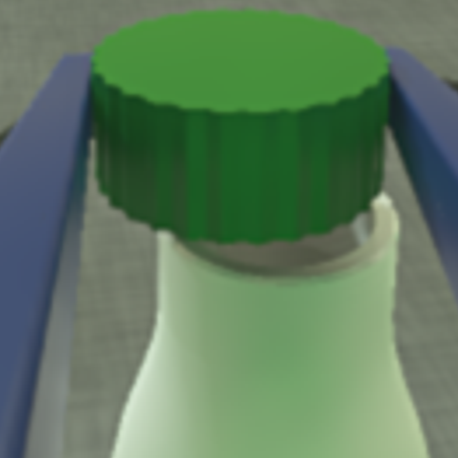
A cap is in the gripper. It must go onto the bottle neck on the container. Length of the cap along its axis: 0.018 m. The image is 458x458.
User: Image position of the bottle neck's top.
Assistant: (276, 209)
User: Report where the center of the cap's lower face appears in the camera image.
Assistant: (238, 171)
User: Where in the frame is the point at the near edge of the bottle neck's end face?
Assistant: (277, 278)
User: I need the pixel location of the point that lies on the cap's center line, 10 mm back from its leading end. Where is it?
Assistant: (238, 107)
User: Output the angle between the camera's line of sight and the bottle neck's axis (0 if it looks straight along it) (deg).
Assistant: 58
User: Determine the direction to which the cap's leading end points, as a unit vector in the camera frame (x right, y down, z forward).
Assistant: [0.02, 0.96, 0.29]
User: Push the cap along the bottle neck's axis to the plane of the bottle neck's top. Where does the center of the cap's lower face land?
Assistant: (237, 219)
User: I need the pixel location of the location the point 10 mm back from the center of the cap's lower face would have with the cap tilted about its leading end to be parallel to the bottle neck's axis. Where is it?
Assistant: (238, 109)
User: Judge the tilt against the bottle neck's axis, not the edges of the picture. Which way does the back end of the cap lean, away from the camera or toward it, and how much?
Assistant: Away from the camera, 3 degrees.
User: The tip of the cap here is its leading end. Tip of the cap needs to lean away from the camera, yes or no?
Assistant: Yes
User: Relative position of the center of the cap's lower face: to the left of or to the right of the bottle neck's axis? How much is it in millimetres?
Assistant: 5.8 mm left
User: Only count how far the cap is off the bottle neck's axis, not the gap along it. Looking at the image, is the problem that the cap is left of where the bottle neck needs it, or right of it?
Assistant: It's left of it.
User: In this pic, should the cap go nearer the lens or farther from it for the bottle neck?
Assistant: Farther
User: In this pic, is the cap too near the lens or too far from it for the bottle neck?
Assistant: Too near
